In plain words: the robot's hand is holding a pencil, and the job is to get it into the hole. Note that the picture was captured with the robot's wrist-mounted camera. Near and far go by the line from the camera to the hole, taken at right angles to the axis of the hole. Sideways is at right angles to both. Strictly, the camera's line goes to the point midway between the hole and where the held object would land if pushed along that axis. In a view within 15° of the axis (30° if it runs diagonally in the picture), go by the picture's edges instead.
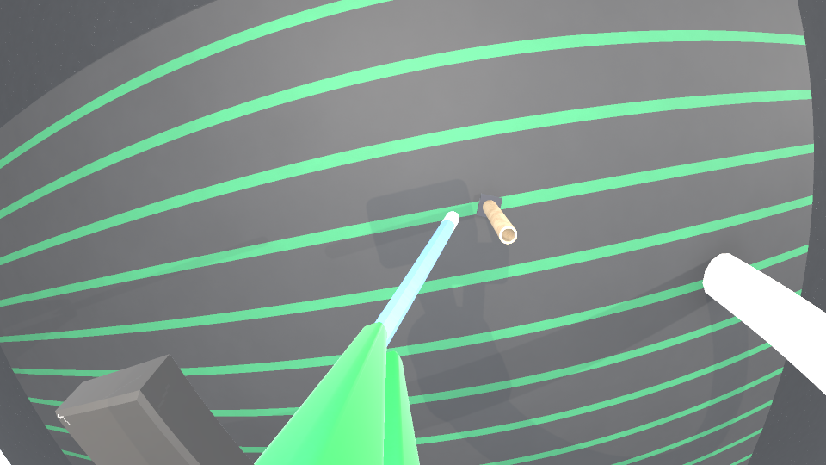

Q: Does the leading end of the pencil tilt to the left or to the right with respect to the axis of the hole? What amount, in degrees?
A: Right, 17.5 degrees

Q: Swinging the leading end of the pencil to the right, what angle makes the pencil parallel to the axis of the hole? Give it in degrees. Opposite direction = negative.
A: -17.5

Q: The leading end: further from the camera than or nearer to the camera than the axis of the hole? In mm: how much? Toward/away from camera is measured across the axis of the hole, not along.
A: Nearer, 26.4 mm

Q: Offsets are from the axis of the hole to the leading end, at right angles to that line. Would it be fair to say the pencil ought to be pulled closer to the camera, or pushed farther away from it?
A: pushed
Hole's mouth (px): [508, 235]
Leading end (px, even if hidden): [453, 217]
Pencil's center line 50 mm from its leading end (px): [427, 258]
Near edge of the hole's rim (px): [505, 229]
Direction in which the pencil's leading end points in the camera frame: [0.30, -0.39, 0.87]
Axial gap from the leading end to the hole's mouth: 9.9 mm
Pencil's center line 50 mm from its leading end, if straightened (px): [460, 247]
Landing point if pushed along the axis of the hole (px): [452, 212]
